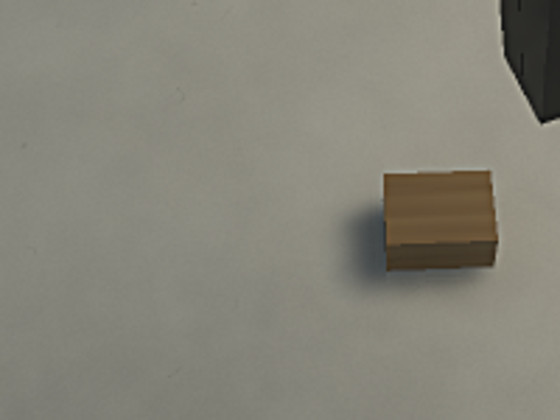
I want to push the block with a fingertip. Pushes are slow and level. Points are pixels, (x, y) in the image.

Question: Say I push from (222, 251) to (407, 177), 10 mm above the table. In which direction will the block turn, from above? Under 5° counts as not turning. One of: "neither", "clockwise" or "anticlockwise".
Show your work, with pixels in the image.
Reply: In the image, it goes mostly right.
The center of mass is at (438, 220). Projected to the push's height, it's at (439, 215).
The push's line passes above the center of mass.
Pushing right, above the center of mass, turns it clockwise.
Answer: clockwise
